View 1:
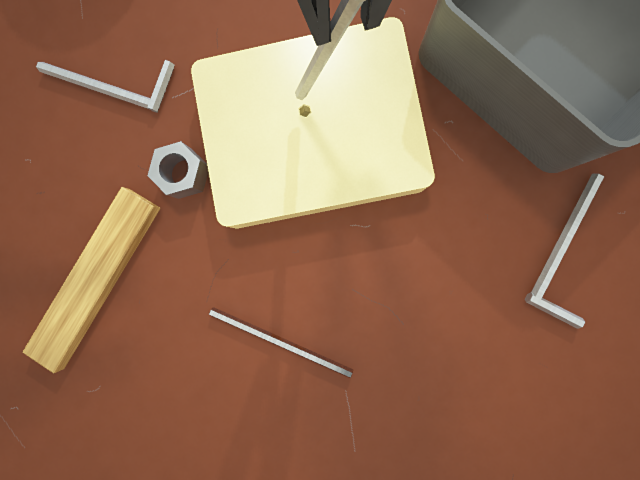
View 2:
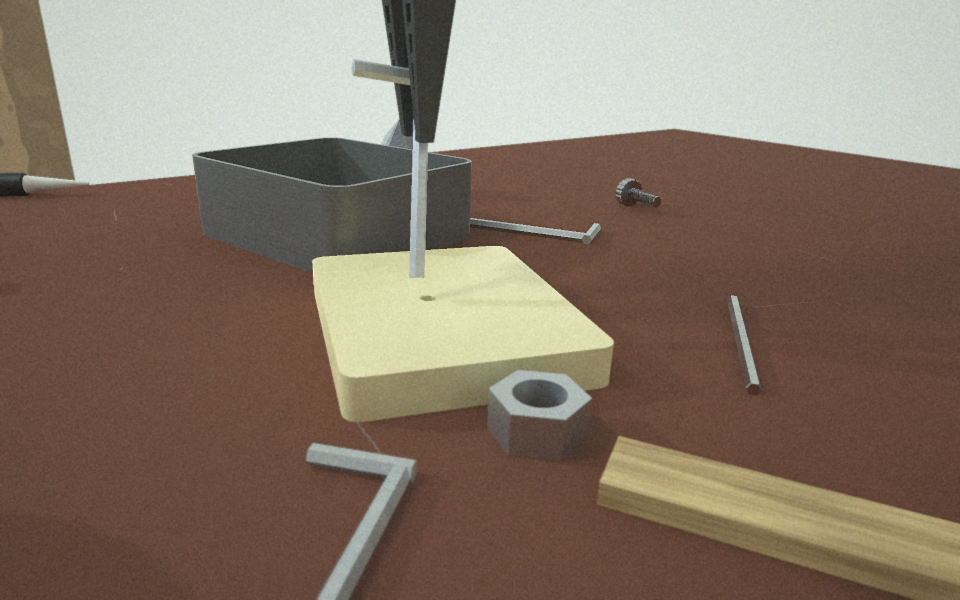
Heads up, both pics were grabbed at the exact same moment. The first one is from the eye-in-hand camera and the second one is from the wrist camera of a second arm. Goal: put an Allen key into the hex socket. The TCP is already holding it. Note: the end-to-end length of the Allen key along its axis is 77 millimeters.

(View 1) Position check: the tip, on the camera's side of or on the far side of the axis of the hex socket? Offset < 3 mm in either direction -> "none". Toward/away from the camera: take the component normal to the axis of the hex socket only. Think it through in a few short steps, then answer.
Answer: View 1: tip at (300, 94), hex socket at (304, 110)
View 2: tip at (416, 278), hex socket at (428, 297)
Let g be the gap along the axis, d the offset away from view 1's camera, and s the offset to the right in view 1
s ≈ -0.1 mm
In view 1 it looks 7.6 mm out along the axis: 0.41 g + 0.91 d = 7.6
In view 2 it looks 7.4 mm out along the axis: 0.93 g - 0.11 d + 0.36 s = 7.4
Solving: g = 8.5 mm, d = 4.5 mm
So: Far side
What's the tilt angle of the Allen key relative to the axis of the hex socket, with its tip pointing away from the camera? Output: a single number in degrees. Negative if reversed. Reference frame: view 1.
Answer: 8
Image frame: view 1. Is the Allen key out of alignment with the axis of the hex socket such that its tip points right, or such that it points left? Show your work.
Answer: Tip at (300, 94)
50 mm back along its center line: (333, 35)
If it were straight, that would be at (282, 24)
The difference has a component of 47.5 px right
At about 2.91 px/mm, that's 47.5 / 2.91 = 16.3 mm
Its top leans asin(16.3 / 50) = 19° that way, so its tip points left
So: Left
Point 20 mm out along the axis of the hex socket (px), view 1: (299, 91)
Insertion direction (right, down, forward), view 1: [0.05, 0.04, 1.00]
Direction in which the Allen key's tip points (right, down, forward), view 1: [-0.30, 0.00, 0.95]
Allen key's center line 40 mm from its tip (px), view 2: (419, 170)
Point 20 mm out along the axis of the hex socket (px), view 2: (428, 247)
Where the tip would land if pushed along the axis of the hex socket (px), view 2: (416, 299)
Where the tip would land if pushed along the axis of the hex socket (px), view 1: (302, 102)
